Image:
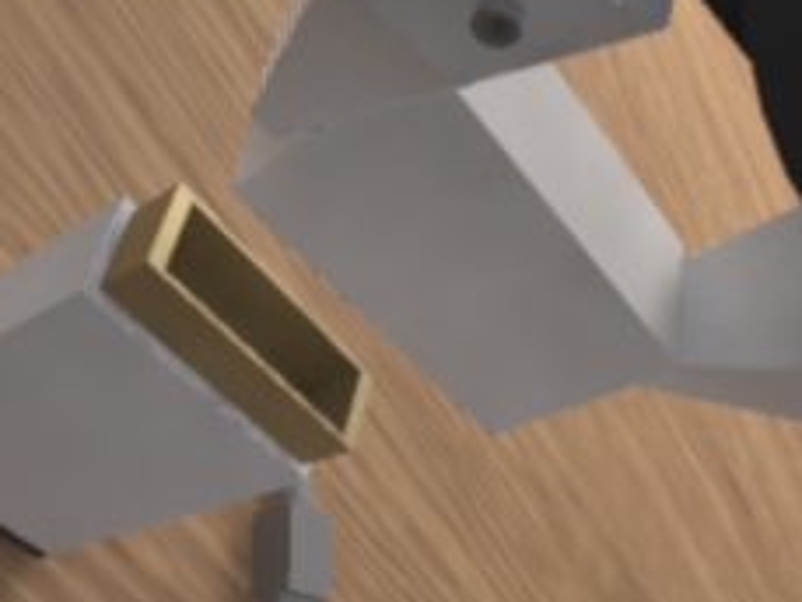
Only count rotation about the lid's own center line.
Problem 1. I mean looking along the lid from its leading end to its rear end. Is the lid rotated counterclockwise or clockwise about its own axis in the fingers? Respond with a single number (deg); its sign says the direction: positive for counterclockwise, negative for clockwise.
+7
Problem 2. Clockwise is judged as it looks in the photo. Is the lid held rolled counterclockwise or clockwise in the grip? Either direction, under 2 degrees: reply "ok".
Clockwise
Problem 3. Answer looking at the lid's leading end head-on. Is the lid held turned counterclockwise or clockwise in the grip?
Counterclockwise
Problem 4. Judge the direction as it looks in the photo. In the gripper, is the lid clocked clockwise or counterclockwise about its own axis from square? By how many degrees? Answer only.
Clockwise, 7 degrees
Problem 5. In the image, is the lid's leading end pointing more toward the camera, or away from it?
Away
